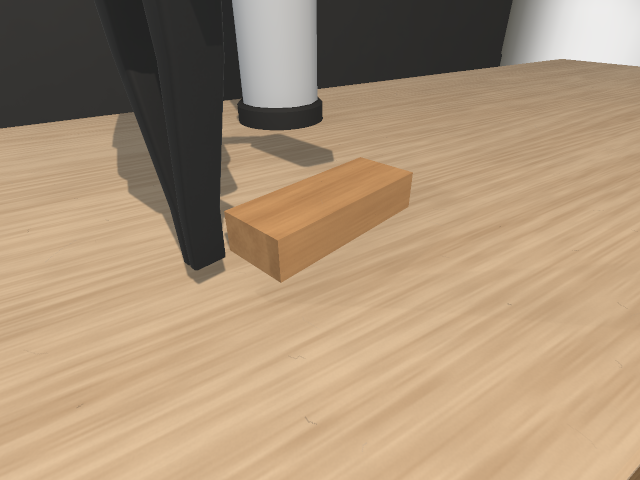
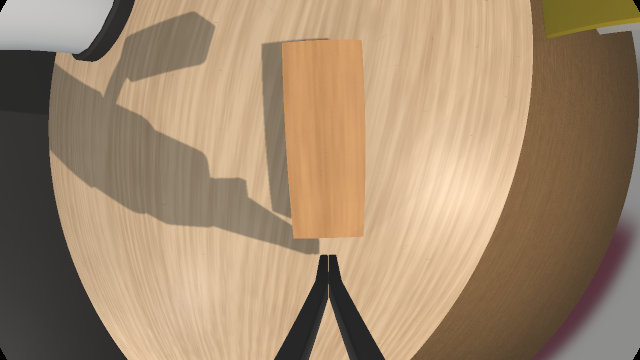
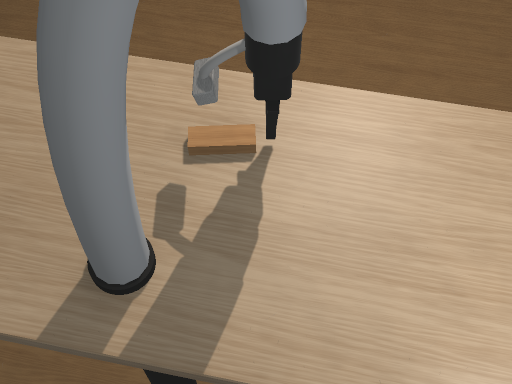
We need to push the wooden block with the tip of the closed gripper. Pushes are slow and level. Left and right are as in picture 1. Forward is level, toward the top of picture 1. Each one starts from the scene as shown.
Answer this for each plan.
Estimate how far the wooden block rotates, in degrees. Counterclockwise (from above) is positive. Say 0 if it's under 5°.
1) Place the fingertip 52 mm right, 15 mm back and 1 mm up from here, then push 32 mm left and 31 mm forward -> -17
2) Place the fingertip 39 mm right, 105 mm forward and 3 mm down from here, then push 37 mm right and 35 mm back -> -29
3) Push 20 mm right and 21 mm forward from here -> 0
